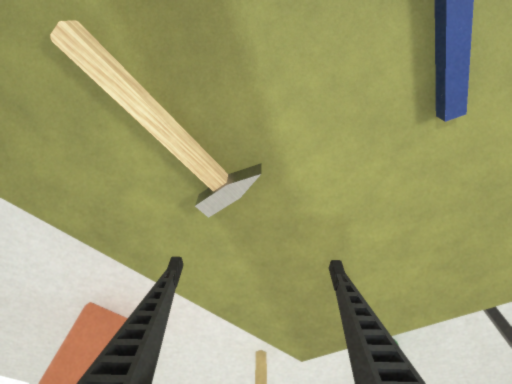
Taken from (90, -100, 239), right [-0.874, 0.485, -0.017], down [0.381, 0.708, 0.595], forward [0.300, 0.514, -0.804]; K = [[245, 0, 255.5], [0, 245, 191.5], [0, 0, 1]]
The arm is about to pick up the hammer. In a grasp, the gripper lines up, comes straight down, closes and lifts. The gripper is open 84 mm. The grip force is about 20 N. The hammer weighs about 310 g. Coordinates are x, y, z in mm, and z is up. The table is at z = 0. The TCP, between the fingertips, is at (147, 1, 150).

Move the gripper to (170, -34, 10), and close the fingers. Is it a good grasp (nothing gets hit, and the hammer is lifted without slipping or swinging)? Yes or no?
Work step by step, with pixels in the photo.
Open fingertips: (178, 131) and (263, 133)
Their height above the table: 10 mm
Way in: a finger hits the hammer at (174, 131).
Answer: No

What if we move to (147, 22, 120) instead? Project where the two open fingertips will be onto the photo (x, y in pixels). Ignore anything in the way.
(212, 243) and (329, 245)

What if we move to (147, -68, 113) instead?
(121, 135) and (273, 138)
